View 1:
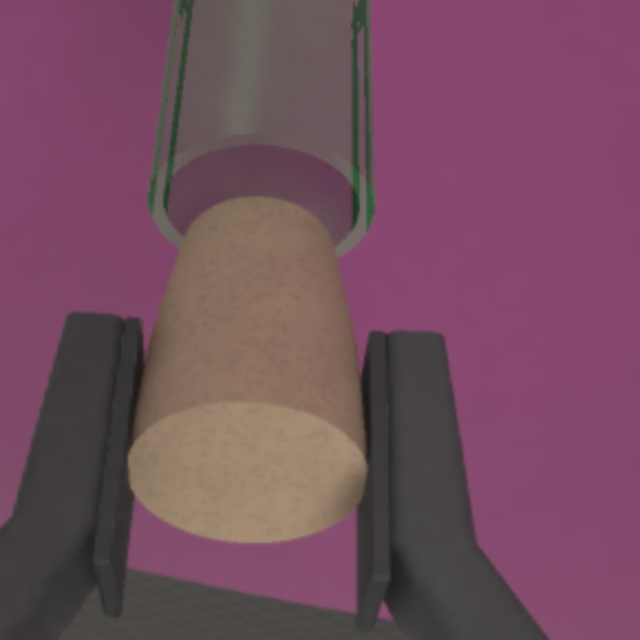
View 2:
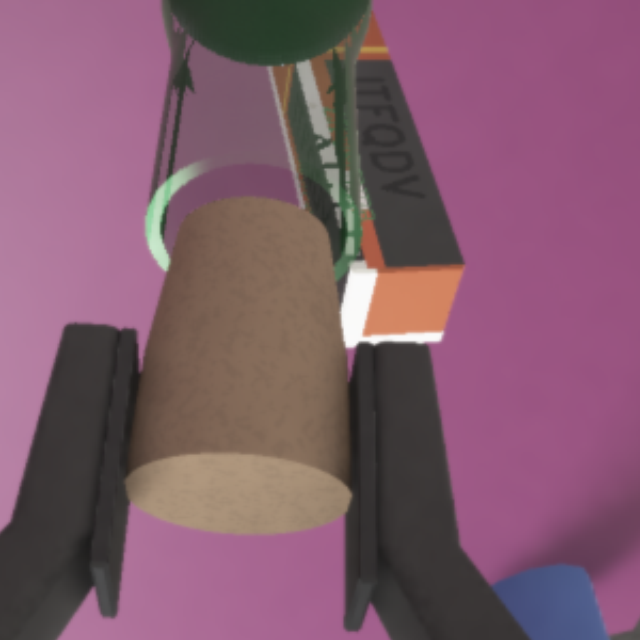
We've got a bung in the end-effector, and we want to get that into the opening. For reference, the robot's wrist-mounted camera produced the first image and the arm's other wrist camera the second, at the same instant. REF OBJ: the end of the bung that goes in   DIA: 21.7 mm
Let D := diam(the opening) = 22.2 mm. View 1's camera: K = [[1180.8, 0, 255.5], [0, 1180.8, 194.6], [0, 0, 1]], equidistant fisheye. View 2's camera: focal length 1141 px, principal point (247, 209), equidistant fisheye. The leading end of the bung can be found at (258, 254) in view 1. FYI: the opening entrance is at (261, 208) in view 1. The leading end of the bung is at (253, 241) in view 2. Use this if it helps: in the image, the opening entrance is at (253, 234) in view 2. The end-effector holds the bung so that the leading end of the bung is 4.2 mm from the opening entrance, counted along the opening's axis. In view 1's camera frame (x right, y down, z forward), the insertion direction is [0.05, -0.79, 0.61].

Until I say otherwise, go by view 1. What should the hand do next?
Tilt the bung's back end 11° farther from the camera, pivoting on its leading end. Move the bung 3.1 mm closer to the camera. Then push it straight in.
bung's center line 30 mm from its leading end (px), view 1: (247, 470)
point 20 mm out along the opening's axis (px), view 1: (252, 362)
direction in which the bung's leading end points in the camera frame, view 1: [0.04, -0.65, 0.76]
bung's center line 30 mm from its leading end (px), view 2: (238, 488)
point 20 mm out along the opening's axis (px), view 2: (246, 366)
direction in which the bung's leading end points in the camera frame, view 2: [0.05, -0.82, 0.57]
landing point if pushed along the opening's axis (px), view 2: (254, 215)
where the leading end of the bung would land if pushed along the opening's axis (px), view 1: (260, 224)
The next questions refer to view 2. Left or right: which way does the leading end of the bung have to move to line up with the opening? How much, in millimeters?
0.0 mm
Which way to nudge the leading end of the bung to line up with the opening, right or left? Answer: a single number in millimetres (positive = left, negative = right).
0.0
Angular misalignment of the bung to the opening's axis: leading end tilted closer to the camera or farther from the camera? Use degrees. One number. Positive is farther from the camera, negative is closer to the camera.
-11
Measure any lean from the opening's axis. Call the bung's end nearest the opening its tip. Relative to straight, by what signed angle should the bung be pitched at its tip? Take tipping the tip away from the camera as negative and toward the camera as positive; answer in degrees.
-11°
